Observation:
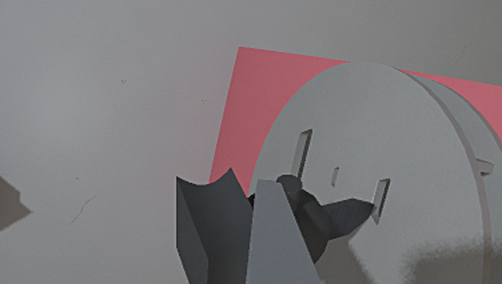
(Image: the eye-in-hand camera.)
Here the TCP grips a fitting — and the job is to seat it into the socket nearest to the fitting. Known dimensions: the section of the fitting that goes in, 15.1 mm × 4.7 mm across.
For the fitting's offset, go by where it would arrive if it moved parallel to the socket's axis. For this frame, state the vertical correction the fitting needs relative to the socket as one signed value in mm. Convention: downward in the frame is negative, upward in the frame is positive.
+3.3 mm

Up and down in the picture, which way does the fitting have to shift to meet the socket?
Up

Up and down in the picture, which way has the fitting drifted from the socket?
Down

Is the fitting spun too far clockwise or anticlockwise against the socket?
clockwise

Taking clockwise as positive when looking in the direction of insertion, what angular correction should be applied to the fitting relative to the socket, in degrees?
-24°

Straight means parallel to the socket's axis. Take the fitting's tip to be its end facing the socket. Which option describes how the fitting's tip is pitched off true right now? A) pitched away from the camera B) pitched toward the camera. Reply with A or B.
B

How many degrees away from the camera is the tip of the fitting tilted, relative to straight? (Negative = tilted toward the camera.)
-7°

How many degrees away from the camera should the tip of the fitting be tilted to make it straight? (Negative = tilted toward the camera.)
7°

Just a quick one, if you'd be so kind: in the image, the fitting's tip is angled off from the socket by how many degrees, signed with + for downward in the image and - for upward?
-15°

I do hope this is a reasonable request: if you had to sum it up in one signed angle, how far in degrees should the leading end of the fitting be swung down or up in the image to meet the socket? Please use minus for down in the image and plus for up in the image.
-15°

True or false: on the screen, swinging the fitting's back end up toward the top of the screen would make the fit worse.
False

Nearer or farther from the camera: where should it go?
nearer

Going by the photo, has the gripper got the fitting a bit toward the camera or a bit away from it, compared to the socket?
A bit away from the camera, 2.7 mm.

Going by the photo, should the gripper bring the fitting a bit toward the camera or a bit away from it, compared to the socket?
A bit toward the camera, 2.7 mm.
